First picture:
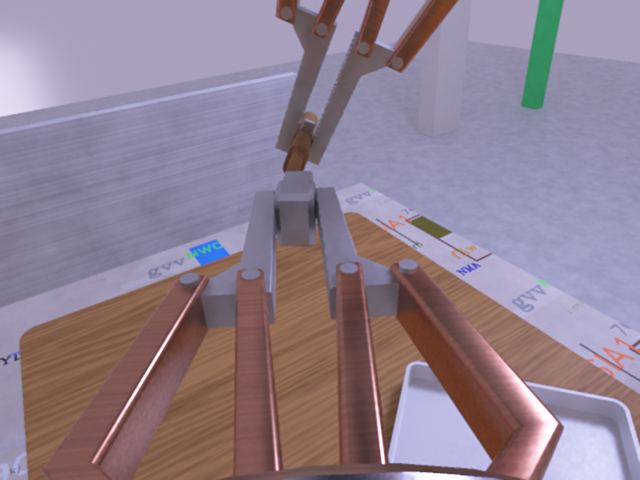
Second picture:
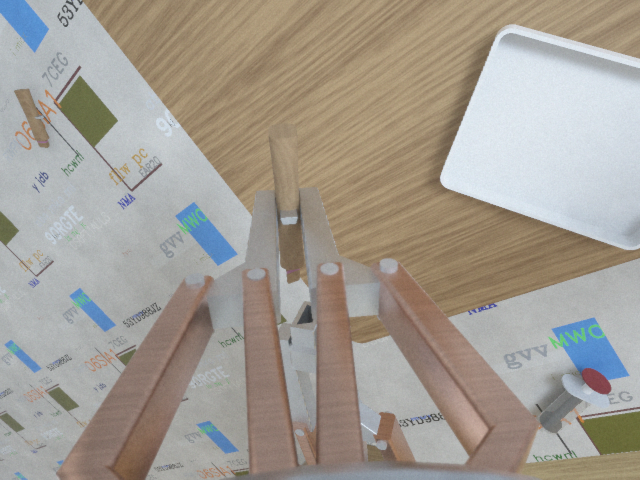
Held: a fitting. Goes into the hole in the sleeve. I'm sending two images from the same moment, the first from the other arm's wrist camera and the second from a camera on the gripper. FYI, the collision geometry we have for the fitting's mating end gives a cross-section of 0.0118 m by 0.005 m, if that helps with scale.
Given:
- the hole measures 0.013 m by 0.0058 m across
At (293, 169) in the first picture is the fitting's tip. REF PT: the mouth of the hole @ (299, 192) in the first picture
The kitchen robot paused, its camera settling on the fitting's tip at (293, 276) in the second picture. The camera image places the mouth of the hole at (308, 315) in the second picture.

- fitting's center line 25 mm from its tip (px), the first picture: (299, 148)
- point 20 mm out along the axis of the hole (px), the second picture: (304, 275)
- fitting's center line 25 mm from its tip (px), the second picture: (289, 219)
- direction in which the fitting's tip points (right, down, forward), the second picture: [0.03, 0.85, 0.53]
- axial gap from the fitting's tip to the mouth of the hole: 20 mm
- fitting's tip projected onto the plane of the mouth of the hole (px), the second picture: (297, 315)
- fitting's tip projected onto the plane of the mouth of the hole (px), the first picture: (288, 189)
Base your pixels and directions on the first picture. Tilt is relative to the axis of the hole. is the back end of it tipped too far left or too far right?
right
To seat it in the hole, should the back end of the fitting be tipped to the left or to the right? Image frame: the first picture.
left
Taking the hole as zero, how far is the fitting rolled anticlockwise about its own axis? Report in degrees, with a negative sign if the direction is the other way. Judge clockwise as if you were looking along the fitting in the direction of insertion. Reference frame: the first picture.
+23
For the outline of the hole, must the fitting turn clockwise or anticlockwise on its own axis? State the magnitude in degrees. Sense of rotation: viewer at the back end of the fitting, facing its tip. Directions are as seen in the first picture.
clockwise, 23°
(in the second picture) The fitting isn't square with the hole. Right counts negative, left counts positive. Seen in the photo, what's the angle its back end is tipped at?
-2°
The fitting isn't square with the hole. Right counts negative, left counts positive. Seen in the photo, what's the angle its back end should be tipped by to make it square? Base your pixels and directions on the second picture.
2°
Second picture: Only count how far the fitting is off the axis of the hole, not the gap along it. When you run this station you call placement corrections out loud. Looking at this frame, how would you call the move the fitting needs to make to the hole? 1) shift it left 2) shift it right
2
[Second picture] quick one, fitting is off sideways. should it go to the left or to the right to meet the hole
to the right
